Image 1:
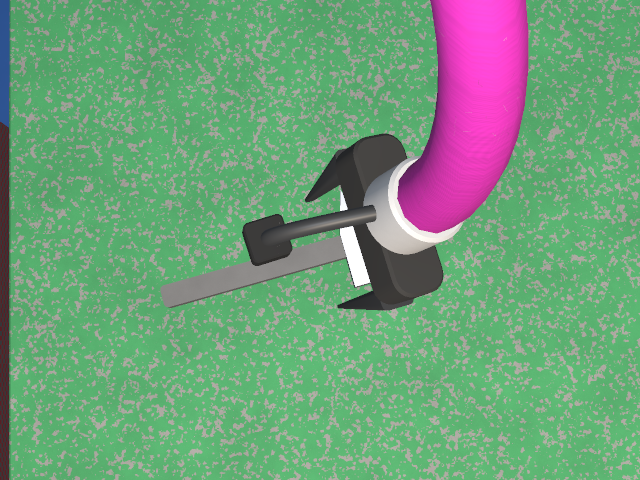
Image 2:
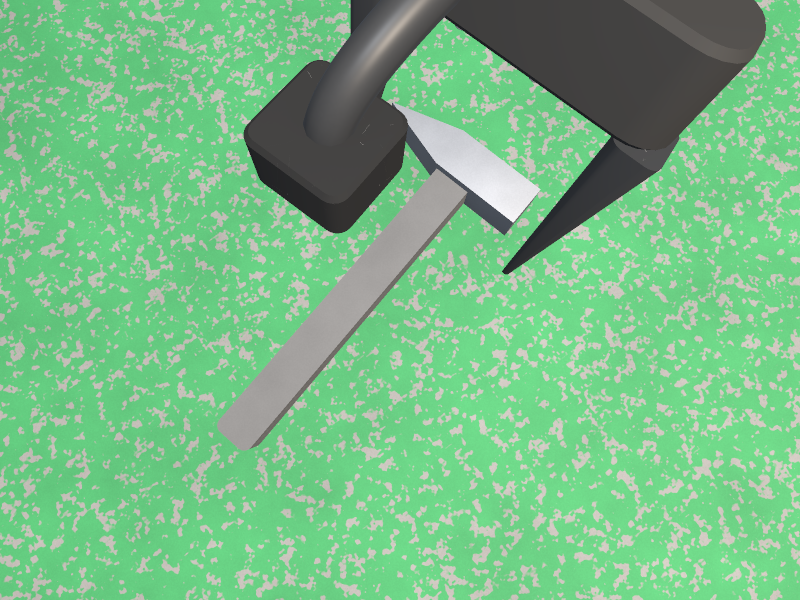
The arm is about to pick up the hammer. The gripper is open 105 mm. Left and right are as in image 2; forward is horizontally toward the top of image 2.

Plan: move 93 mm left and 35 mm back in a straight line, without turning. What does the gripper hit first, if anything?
The hammer
